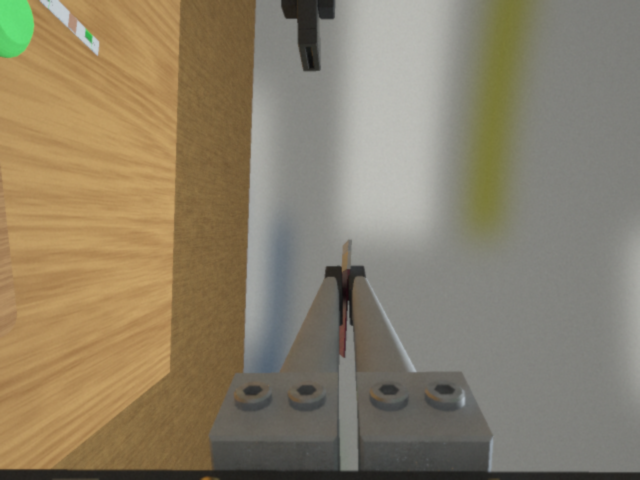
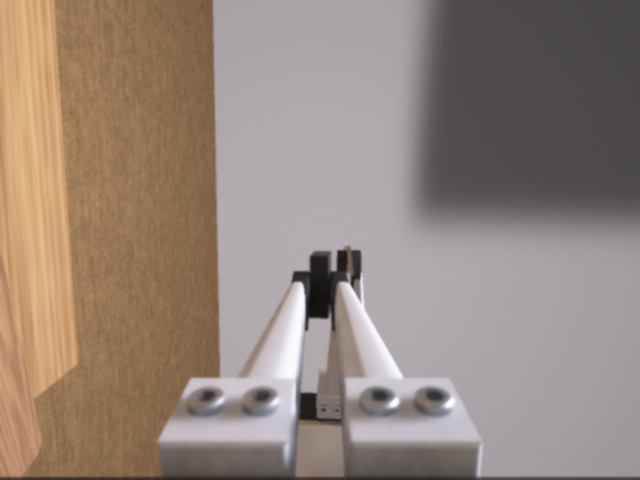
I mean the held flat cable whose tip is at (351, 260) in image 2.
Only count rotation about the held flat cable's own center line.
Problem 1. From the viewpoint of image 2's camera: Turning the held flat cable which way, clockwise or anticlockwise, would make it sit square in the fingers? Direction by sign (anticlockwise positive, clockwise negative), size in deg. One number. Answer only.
-7
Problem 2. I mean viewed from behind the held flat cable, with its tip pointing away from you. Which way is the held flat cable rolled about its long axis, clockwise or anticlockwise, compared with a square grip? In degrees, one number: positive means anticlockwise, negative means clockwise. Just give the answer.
-7
